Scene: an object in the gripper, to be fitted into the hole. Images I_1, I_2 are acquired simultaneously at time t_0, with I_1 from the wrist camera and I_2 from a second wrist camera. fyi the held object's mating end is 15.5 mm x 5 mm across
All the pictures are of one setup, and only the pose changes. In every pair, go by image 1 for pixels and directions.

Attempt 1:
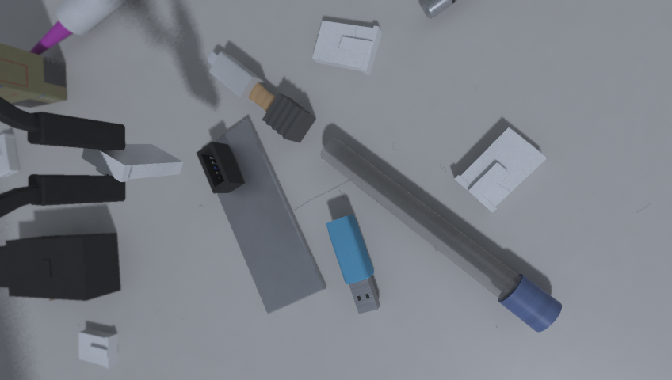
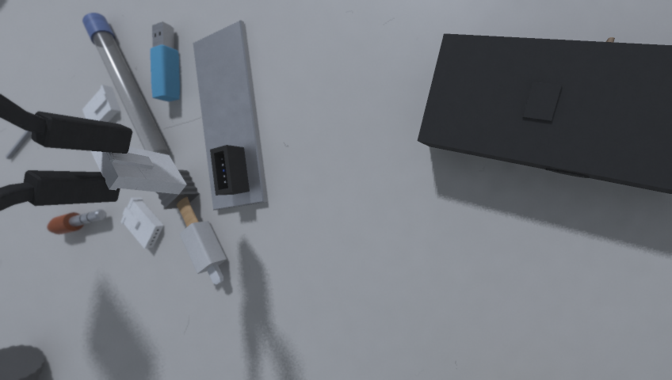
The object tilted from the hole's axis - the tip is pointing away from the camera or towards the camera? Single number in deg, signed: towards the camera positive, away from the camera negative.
-3

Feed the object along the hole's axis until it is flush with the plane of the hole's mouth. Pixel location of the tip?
[210, 162]

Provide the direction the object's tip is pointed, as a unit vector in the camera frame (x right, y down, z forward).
[0.31, -0.12, 0.94]

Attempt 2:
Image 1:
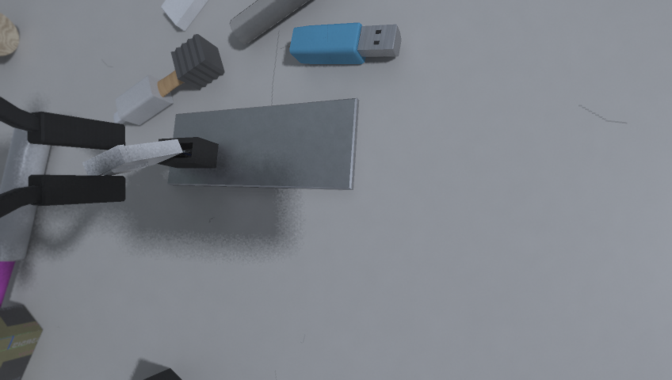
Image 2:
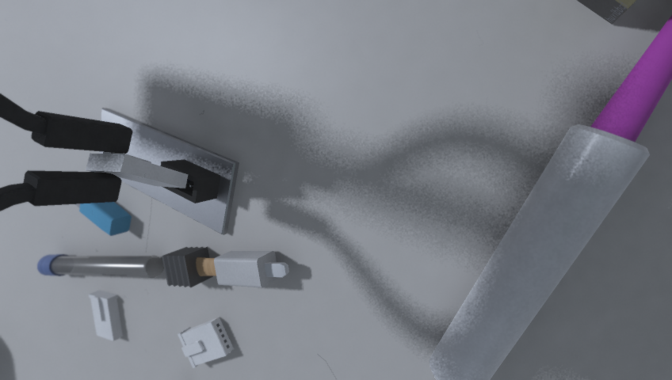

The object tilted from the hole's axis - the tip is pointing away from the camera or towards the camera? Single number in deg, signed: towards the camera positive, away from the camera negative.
-9

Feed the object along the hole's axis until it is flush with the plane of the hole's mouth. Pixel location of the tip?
[173, 154]

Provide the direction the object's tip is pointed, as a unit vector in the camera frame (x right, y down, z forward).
[0.31, -0.23, 0.92]

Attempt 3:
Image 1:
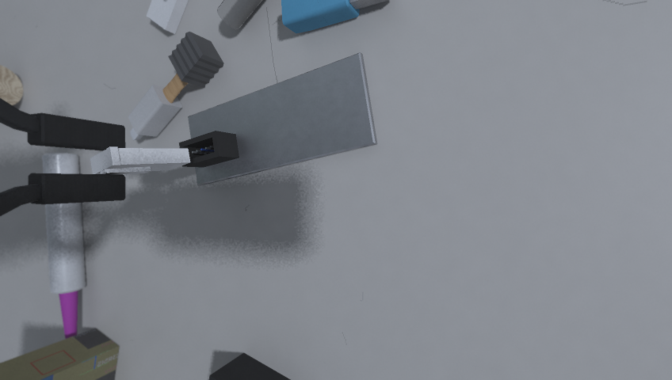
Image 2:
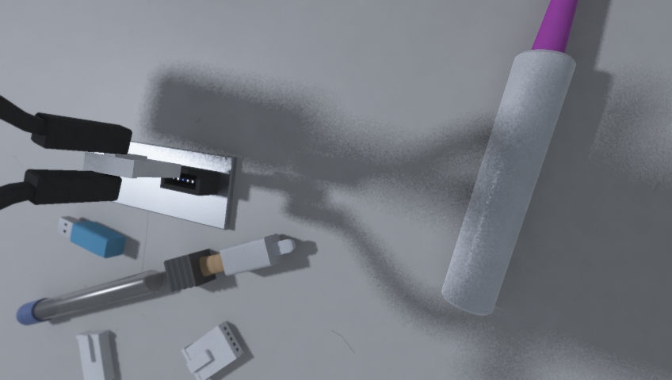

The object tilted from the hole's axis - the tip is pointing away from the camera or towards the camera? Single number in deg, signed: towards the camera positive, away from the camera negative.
+10

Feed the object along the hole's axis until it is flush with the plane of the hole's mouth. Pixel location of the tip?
[199, 160]

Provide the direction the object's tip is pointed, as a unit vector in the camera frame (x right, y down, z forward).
[0.60, -0.09, 0.79]

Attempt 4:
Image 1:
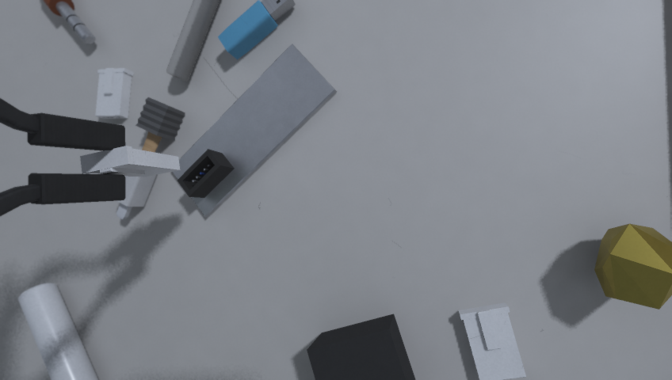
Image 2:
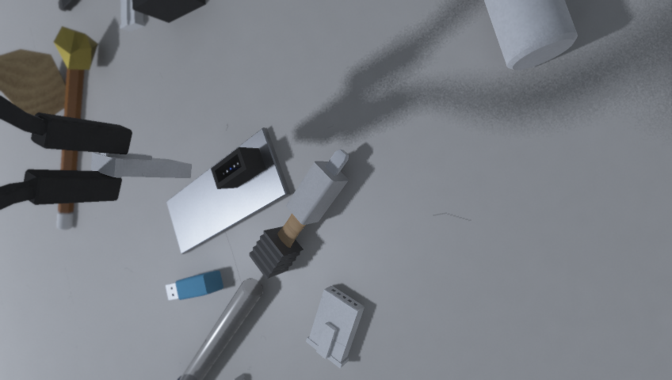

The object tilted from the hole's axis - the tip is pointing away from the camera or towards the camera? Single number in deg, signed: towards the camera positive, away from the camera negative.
-3

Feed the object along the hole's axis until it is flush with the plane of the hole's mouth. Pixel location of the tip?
[198, 173]

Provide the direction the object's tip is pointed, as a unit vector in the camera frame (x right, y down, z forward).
[0.21, 0.02, 0.98]

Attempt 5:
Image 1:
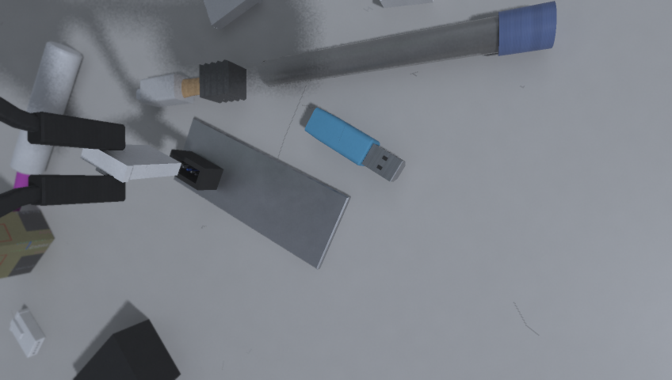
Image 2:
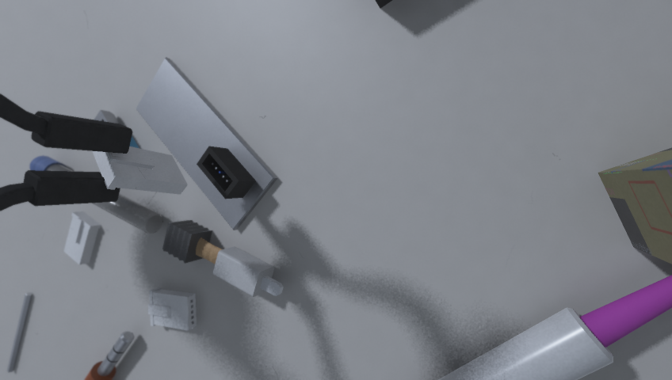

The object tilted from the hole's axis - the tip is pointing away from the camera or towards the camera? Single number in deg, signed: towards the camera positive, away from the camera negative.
-9

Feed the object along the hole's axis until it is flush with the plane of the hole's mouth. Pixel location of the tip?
[193, 162]

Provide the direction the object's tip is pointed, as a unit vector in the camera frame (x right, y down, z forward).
[0.25, -0.11, 0.96]
